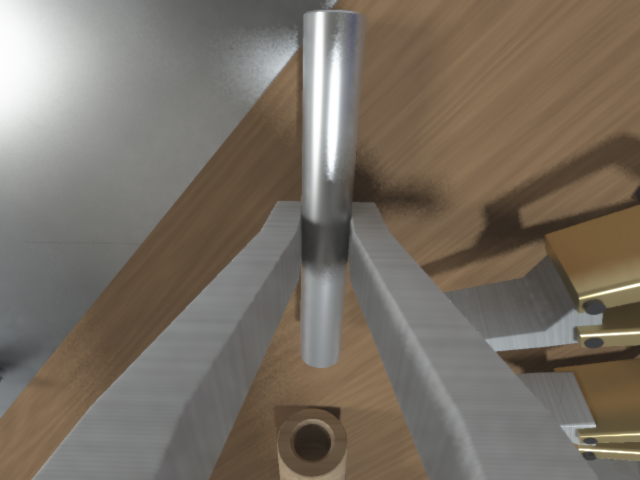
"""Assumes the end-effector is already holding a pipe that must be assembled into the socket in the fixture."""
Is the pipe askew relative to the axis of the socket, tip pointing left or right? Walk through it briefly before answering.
Tip at [320, 352]
50 mm back along its center line: [324, 247]
If it were straight, that would be at [321, 251]
The difference has a component of 3.7 px right
At about 2.78 px/mm, that's 3.7 / 2.78 = 1.3 mm
Its tail end leans asin(1.3 / 50) = 1° that way, so its tip points left
Final answer: Left
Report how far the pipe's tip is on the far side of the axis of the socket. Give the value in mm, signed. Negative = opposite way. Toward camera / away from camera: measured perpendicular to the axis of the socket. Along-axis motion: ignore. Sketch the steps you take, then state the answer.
Tip at [320, 352], socket at [312, 439]
Gap along the axis ≈ 61.2 mm
Pushed straight in, it lands at [319, 438]
Its miss has a component of 0.8 px away from the camera
Scale that way ≈ 1.93 px/mm
Offset = 0.8 / 1.93 = 0.4 mm
Final answer: 0.4
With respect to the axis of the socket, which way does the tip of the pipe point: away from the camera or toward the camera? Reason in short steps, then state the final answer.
If it were straight, the pipe would be seen about 43° from end-on
It's seen about 46° from end-on
Its tail end leans 46 - 43 = 3° away from the camera, so its tip points toward the camera
Final answer: Toward
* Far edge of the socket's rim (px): [312, 421]
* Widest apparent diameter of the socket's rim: 38 px
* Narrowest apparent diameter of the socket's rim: 37 px
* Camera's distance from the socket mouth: 20.3 cm
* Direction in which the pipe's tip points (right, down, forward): [-0.03, 0.90, 0.43]
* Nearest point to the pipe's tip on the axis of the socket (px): [311, 353]
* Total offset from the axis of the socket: 3.7 mm
